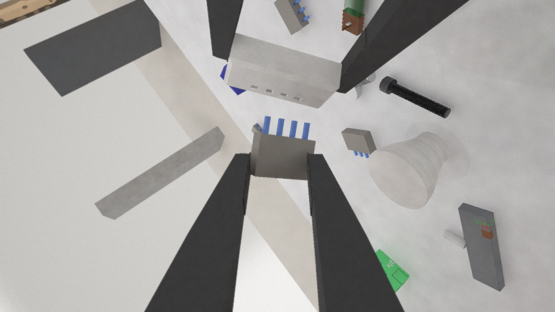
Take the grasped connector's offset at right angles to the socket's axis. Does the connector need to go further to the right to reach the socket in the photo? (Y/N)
N
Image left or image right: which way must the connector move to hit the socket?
Image left
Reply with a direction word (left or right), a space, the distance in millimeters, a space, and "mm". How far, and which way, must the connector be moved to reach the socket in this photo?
left 8.5 mm
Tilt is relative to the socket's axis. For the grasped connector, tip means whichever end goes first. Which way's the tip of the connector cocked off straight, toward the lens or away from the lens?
Toward
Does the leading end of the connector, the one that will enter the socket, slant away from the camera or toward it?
toward
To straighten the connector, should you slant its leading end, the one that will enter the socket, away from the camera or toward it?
away
